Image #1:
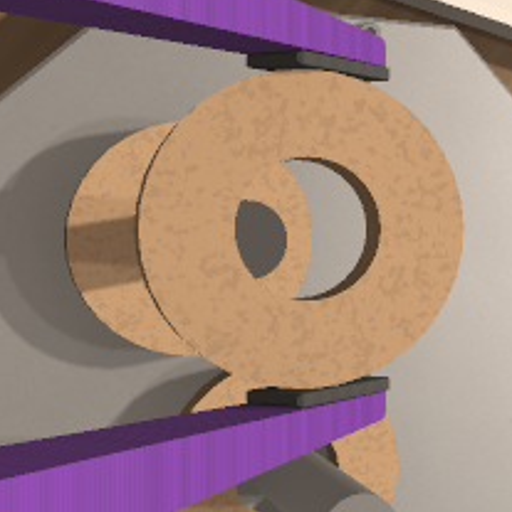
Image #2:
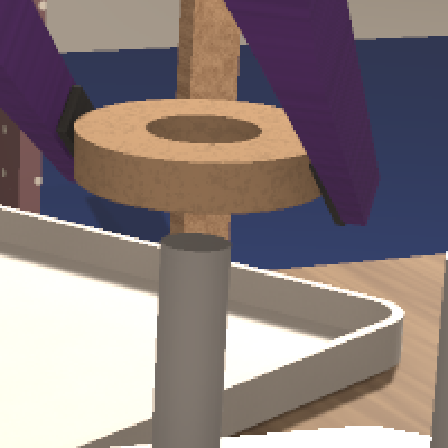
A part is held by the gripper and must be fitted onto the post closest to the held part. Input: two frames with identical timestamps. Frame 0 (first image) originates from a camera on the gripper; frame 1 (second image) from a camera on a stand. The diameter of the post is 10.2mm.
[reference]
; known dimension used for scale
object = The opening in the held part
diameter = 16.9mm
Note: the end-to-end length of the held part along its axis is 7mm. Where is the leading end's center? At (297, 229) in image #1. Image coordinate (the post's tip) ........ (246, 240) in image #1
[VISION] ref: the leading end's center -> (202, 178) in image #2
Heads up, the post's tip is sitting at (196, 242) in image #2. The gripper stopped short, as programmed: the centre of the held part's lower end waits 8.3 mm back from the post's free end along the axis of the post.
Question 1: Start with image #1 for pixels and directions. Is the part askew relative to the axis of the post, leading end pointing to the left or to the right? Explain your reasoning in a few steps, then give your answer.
Leading end at (297, 229)
10 mm back along its center line: (313, 228)
If it were straight, that would be at (316, 228)
The difference has a component of 2.8 px to the left
At about 8.73 px/mm, that's 2.8 / 8.73 = 0.3 mm
Its rear end leans asin(0.3 / 10) = 2° that way, so its leading end points to the right
Final answer: Right
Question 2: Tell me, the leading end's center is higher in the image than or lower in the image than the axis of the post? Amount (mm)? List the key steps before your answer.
Leading end at (297, 229), post at (246, 240)
Gap along the axis ≈ 8.3 mm
Pushed straight on, it lands at (283, 229)
Its miss has a component of 11.1 px toward the top of the picture
Scale that way ≈ 7.84 px/mm
Offset = 11.1 / 7.84 = 1.4 mm
Final answer: 1.4 mm higher
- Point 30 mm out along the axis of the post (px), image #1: (297, 242)
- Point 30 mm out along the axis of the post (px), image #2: (206, 36)
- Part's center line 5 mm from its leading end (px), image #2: (203, 145)
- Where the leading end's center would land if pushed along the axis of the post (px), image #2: (199, 233)
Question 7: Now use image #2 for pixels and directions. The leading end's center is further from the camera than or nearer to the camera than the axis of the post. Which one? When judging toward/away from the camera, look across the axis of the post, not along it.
Further
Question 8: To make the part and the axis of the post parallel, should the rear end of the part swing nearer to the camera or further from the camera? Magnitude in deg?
2° further
